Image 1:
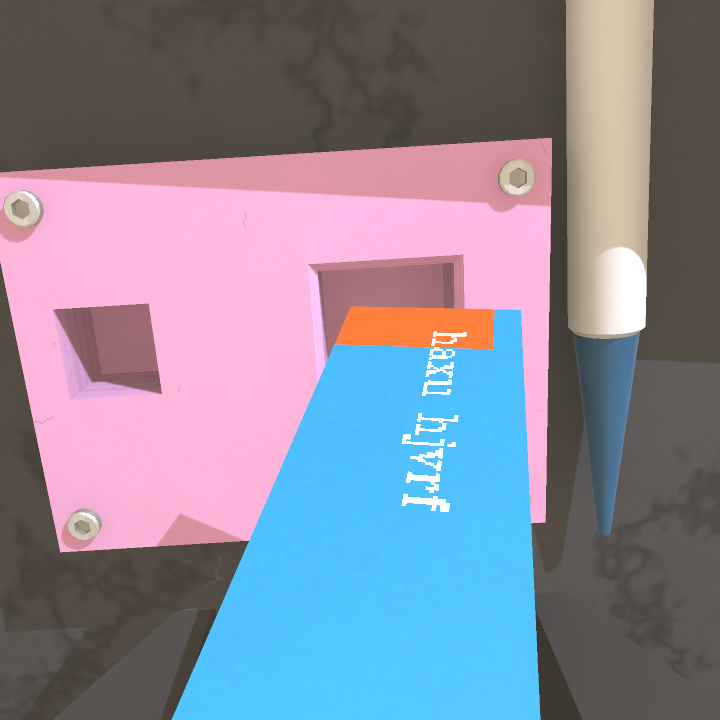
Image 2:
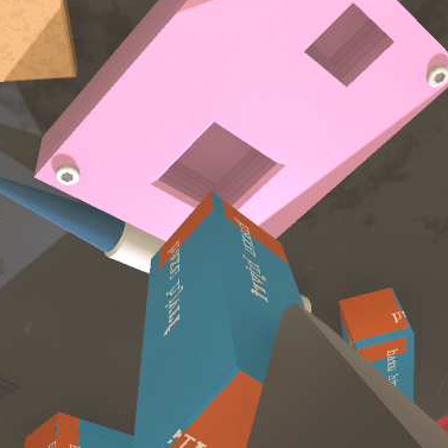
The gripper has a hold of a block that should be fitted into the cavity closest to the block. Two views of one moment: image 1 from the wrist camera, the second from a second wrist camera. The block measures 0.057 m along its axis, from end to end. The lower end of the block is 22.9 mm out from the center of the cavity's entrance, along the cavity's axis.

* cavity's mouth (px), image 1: (389, 335)
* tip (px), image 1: (434, 379)
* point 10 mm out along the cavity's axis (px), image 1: (393, 351)
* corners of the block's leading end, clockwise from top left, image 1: (350, 306), (520, 309), (512, 447), (362, 438)
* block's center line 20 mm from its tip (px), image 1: (418, 482)
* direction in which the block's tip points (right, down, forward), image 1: [0.18, -0.51, 0.84]
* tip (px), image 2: (216, 250)
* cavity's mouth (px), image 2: (219, 174)
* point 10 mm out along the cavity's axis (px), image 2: (224, 200)
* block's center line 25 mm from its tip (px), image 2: (225, 315)
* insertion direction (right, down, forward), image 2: [-0.18, -0.56, 0.80]
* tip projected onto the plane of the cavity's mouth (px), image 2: (205, 184)
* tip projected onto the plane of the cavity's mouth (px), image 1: (417, 337)
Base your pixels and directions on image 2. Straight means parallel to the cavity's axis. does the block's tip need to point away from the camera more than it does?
no
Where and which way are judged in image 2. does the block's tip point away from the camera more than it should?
yes
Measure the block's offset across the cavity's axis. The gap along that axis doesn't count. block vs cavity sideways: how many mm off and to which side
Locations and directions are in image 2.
3.8 mm, left
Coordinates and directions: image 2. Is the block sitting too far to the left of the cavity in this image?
Yes
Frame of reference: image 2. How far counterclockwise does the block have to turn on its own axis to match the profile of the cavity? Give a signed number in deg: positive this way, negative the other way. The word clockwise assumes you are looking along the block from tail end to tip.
1
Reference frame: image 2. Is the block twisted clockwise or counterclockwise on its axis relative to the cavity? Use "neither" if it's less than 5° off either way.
neither
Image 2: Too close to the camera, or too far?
Too far.
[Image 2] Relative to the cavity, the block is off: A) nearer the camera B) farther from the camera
B
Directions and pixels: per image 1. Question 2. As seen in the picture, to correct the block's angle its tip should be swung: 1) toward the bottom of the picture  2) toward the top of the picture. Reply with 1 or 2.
1
